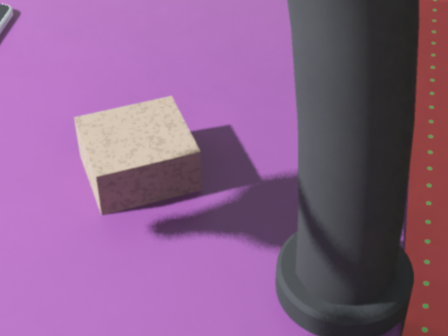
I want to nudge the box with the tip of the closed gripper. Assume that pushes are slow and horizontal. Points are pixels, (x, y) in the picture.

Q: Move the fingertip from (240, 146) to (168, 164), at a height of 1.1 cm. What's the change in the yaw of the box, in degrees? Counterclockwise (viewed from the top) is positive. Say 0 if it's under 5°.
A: -12

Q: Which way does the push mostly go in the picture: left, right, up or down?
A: left
